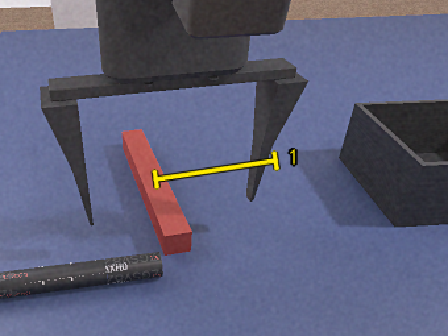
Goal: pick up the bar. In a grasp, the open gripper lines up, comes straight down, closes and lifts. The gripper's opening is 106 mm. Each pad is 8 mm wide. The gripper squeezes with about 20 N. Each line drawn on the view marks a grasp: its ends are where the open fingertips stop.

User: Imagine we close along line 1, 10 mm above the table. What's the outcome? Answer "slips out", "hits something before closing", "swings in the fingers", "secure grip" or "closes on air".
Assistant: hits something before closing
